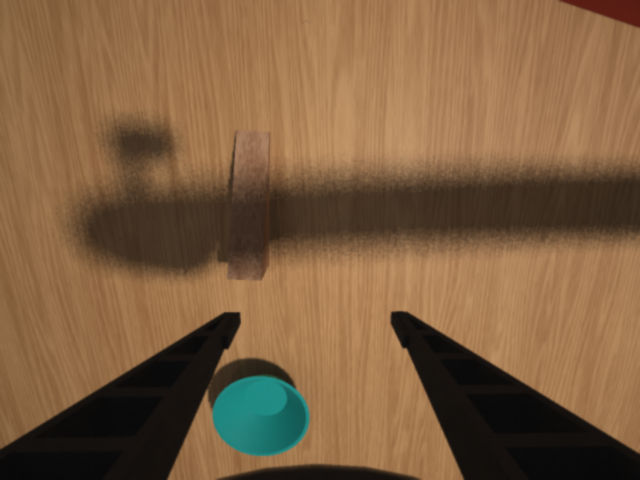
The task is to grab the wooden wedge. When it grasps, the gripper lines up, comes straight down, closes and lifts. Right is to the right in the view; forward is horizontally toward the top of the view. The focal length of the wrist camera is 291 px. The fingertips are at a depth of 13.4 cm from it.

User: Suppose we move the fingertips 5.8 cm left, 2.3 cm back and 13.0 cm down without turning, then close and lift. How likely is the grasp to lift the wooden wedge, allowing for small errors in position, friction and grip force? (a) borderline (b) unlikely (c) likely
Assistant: a

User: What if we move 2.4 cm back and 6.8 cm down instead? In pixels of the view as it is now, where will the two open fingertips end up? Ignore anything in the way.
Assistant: (267, 300) and (364, 300)

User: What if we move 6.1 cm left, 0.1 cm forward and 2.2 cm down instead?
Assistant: (134, 296) and (265, 296)
